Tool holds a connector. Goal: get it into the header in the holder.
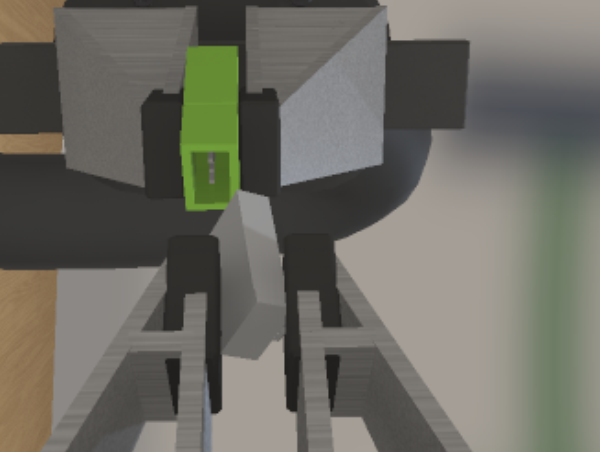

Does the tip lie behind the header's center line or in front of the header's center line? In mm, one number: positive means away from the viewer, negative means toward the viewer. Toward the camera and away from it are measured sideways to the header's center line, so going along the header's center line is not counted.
-2

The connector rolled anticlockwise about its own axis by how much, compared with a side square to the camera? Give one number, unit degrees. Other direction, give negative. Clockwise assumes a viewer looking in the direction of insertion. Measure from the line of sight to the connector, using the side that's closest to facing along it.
-31

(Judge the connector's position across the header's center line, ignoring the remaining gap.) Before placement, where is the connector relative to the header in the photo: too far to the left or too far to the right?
It's too far to the right.

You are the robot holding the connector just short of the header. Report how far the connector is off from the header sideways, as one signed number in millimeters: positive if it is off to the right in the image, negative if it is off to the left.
+4 mm

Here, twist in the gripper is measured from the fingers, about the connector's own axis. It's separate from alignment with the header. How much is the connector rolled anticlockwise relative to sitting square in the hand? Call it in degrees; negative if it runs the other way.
-26

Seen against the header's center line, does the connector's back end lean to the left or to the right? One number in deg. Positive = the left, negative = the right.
-7

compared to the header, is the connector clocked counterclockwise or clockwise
clockwise

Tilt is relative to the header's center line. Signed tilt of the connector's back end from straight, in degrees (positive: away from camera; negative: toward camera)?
+2°

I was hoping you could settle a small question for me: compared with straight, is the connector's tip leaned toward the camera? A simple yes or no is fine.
Yes

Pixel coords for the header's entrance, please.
(211, 178)

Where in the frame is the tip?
(238, 214)

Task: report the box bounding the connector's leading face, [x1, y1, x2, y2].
[209, 187, 268, 240]

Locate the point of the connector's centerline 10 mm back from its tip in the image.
(247, 272)

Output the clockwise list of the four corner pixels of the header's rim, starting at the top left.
(190, 151), (228, 151), (230, 203), (194, 203)

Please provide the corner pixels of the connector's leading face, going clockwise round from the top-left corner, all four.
(236, 187), (268, 195), (239, 240), (209, 233)

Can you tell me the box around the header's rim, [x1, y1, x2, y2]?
[190, 151, 230, 203]

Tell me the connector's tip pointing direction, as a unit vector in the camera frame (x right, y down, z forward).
[-0.15, -0.74, 0.66]

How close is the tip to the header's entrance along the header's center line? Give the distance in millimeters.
9 mm

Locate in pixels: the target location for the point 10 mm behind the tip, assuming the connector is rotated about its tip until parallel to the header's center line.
(238, 271)

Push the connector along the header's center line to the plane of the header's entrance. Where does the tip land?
(238, 169)
